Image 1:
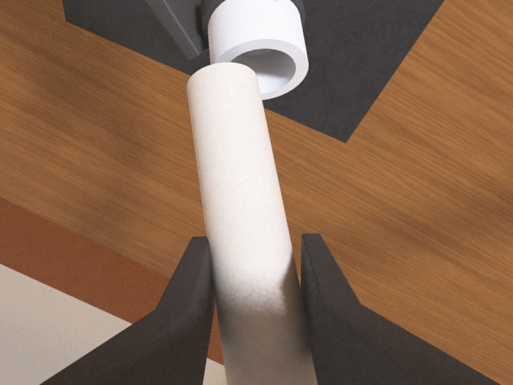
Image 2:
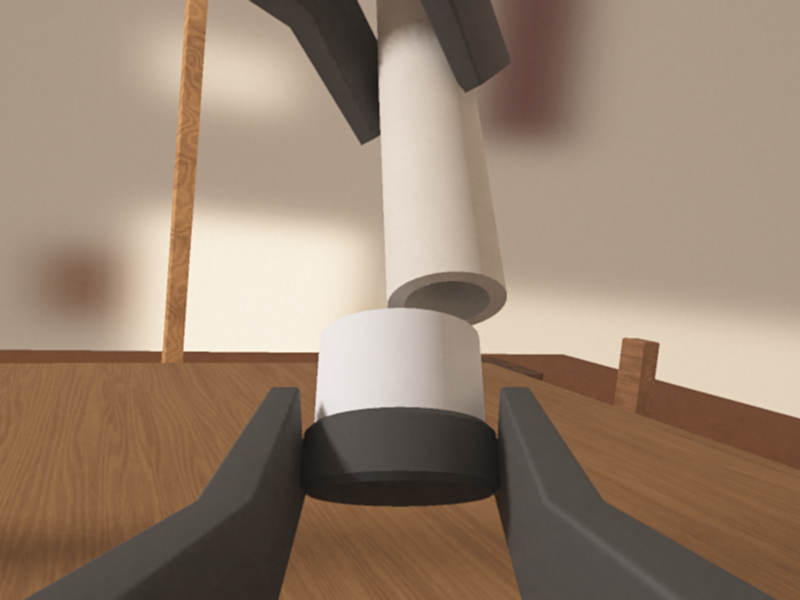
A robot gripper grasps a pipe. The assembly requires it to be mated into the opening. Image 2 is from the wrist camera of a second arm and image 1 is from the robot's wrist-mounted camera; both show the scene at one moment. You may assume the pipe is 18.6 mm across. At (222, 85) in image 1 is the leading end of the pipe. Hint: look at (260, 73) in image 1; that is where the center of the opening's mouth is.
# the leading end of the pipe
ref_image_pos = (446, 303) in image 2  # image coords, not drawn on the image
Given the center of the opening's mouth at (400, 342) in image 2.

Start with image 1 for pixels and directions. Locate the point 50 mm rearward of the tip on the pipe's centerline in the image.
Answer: (255, 279)

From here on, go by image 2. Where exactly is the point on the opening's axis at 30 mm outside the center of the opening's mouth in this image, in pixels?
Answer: (400, 194)

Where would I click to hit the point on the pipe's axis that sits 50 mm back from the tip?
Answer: (425, 84)

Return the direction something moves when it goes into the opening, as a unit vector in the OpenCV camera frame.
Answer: [0.00, 0.89, -0.45]

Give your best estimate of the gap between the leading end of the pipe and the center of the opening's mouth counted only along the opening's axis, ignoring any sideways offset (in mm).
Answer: 3.5 mm

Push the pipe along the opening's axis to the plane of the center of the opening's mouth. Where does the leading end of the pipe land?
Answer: (447, 324)

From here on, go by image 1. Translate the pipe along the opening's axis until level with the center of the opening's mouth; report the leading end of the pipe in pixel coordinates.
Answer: (221, 74)

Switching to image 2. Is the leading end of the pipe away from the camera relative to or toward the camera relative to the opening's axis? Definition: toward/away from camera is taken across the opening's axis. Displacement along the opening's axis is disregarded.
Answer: Toward

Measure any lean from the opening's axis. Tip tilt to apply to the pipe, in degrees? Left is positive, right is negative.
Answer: +2.6°

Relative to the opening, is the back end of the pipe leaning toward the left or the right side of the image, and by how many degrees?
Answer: Toward the left side, 2.6 degrees

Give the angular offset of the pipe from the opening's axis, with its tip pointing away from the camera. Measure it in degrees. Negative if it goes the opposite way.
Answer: -2.9

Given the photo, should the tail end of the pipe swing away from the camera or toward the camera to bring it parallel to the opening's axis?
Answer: Toward

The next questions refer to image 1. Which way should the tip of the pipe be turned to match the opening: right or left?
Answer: Right

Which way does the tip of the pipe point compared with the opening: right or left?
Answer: Left
